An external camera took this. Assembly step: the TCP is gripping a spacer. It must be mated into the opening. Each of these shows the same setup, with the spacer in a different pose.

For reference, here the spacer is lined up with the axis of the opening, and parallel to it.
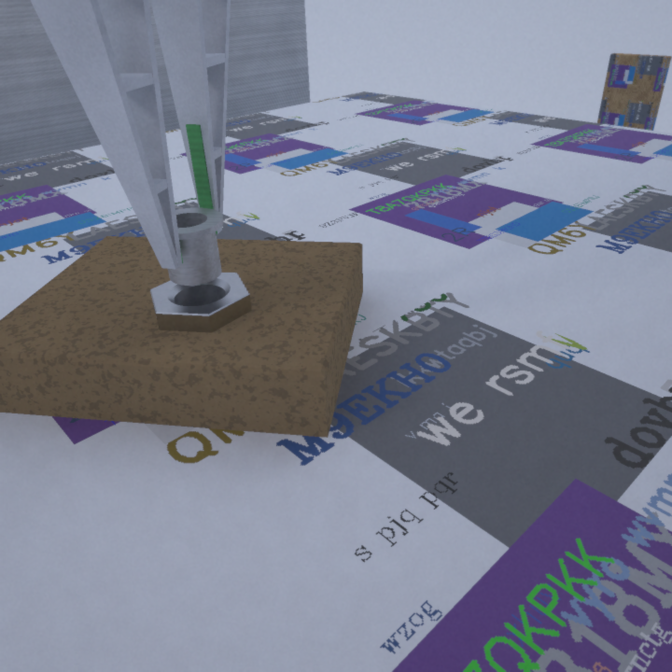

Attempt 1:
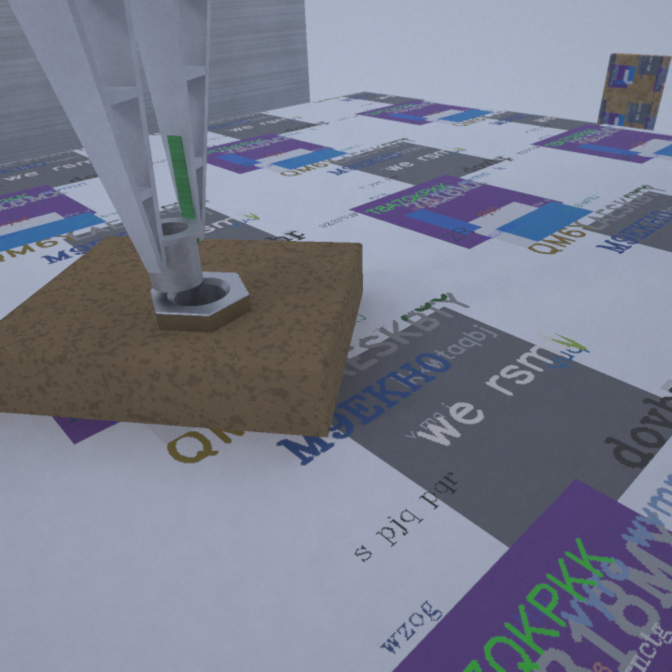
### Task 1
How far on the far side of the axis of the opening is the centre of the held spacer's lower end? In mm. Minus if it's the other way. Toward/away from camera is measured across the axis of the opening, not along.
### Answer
+4.3
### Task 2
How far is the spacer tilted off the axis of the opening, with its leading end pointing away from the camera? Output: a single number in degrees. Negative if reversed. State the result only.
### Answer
-2
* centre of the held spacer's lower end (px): (177, 281)

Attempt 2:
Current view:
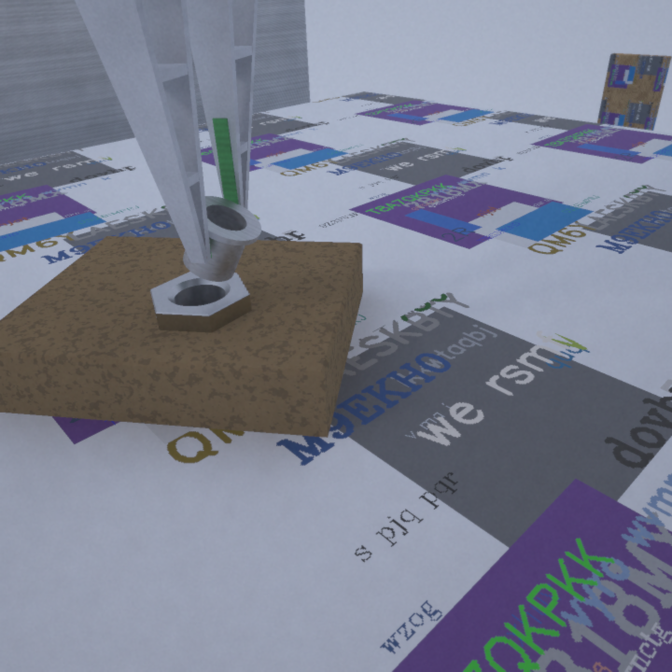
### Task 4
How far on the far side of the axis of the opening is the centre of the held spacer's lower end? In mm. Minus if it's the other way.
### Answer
-2.3
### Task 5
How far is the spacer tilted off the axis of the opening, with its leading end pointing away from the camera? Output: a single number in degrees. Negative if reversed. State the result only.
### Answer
+14
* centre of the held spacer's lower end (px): (209, 264)

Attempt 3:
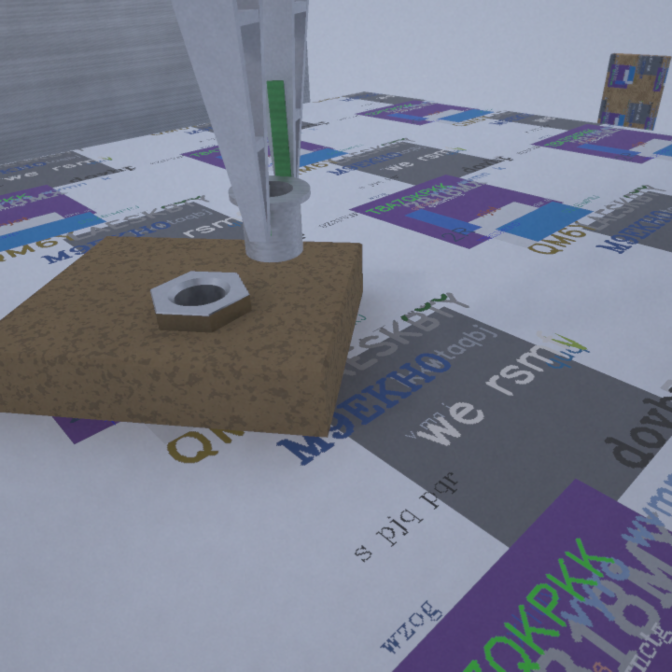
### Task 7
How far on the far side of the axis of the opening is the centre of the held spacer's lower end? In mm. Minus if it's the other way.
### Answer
-19.9
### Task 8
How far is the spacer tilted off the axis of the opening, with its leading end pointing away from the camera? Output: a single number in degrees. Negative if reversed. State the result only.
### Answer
+2
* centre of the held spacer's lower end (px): (274, 249)

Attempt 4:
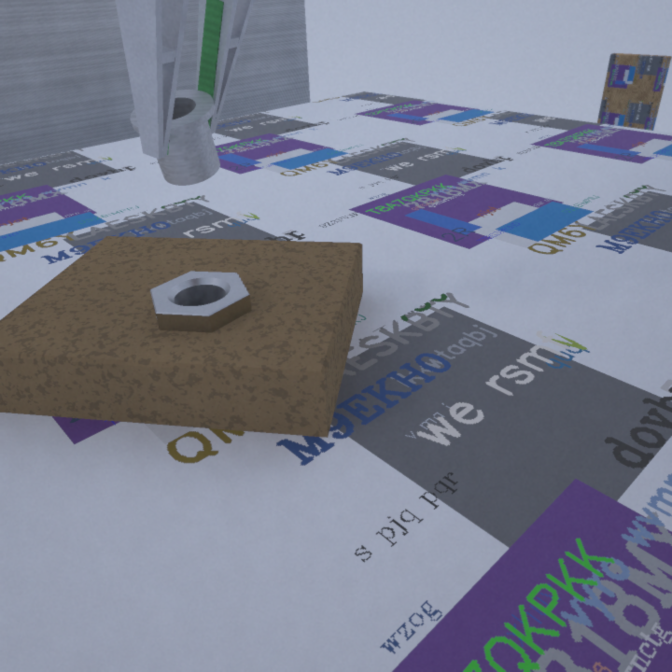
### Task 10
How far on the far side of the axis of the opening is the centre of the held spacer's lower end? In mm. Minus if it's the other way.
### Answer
-2.9
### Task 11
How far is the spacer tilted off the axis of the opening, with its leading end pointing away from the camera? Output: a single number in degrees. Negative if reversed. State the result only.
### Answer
+14
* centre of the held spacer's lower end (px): (191, 169)

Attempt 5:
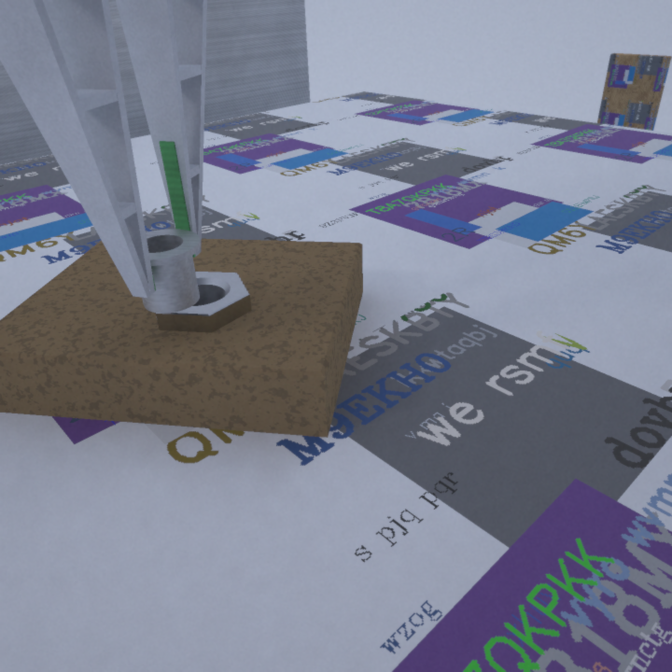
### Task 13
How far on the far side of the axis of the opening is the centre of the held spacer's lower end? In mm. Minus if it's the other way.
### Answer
-14.0
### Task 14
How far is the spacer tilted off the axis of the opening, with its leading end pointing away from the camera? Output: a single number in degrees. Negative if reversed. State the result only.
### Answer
0
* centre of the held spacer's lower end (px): (172, 299)
